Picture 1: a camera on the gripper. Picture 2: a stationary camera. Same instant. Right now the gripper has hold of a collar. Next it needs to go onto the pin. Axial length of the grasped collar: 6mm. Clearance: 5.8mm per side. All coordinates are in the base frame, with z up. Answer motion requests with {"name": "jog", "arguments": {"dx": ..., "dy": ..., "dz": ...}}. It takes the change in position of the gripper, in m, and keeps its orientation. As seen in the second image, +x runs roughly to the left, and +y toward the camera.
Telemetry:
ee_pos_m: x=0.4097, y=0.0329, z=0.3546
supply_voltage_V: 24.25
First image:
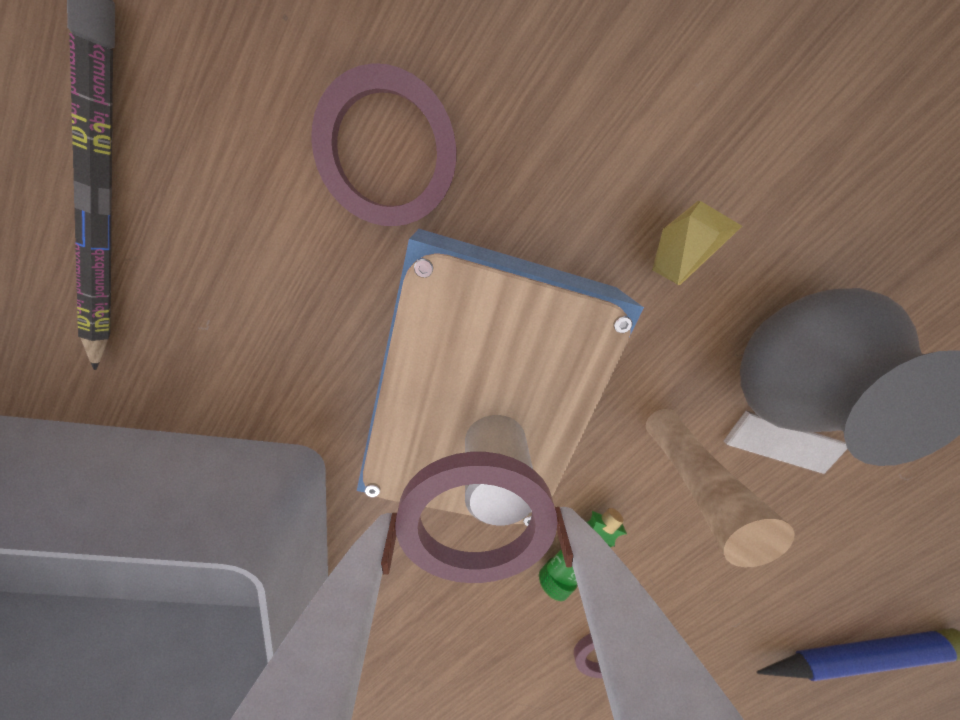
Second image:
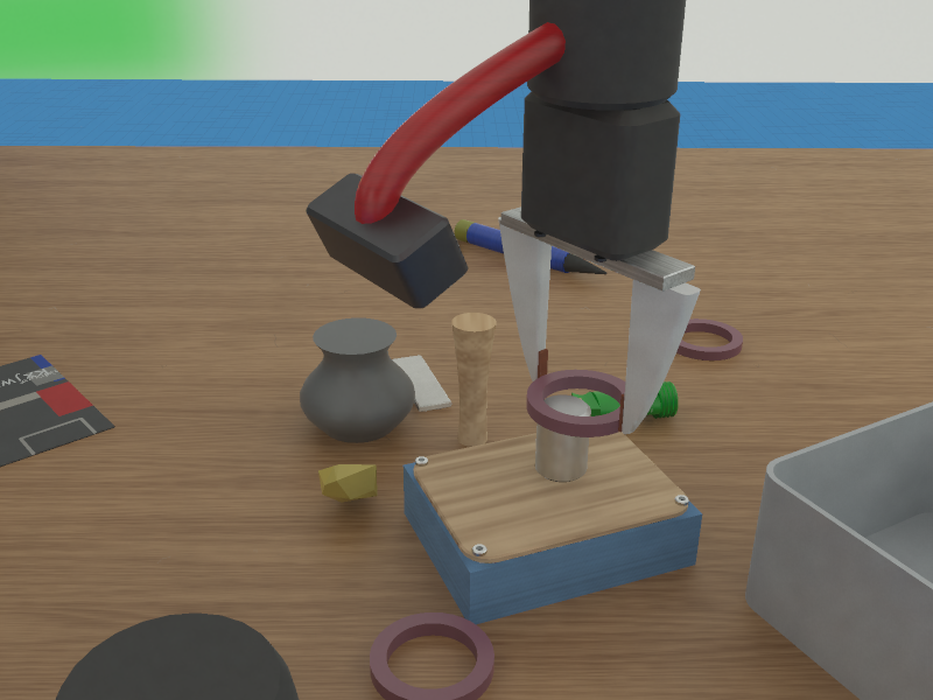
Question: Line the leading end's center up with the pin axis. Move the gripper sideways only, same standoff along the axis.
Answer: {"name": "jog", "arguments": {"dx": 0.0074, "dy": -0.0043, "dz": 0.0000}}
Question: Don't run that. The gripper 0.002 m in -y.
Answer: {"name": "jog", "arguments": {"dx": 0.0000, "dy": -0.0020, "dz": 0.0000}}
